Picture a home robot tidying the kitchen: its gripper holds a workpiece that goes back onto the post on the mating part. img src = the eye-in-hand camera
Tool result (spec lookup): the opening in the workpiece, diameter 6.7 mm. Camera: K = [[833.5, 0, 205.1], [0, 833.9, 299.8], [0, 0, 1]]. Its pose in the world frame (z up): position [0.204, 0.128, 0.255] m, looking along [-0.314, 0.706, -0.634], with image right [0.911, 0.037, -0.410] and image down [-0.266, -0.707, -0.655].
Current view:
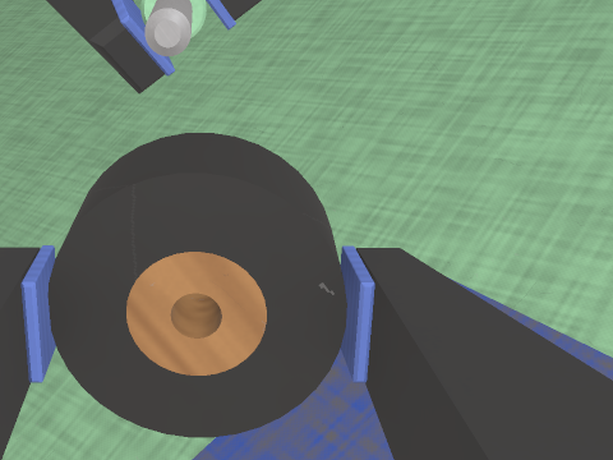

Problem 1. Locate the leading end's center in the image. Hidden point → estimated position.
(202, 258)
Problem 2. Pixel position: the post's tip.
(167, 33)
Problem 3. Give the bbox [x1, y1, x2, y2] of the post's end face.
[154, 19, 180, 47]
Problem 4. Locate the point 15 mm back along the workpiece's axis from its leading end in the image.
(197, 305)
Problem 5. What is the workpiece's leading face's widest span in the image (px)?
261 px
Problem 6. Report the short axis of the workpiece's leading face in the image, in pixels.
236 px
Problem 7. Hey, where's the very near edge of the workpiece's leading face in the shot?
(210, 131)
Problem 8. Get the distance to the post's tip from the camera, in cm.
11.8 cm
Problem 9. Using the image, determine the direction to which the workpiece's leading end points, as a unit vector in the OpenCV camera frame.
[0.04, -0.46, 0.89]
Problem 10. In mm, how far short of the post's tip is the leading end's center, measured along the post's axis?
Hard to tell from nearly end-on: probably 0 to 8 mm. A side view would settle it.
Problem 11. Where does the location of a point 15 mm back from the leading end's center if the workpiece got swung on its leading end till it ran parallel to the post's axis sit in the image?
(203, 301)
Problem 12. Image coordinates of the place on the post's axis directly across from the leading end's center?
(167, 35)
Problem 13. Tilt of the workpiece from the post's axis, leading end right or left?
right
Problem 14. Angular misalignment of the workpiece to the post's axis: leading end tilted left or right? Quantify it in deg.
right, 3°
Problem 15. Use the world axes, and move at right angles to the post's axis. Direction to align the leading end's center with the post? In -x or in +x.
+x
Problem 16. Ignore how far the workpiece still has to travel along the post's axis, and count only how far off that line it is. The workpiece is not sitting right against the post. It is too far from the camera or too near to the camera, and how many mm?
Too far from the camera, by 31.9 mm.
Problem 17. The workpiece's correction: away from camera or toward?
Toward the camera.
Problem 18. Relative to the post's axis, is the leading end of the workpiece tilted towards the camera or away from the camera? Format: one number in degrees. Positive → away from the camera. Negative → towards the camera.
-2
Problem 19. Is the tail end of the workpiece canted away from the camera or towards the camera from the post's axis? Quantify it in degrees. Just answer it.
away, 2°
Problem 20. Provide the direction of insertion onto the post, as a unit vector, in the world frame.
[-0.18, 0.94, -0.29]
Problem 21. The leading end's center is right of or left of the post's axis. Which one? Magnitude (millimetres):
right, 6.6 mm
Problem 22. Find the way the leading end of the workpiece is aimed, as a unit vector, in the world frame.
[-0.12, 0.95, -0.28]
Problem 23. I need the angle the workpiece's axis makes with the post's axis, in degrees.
4°
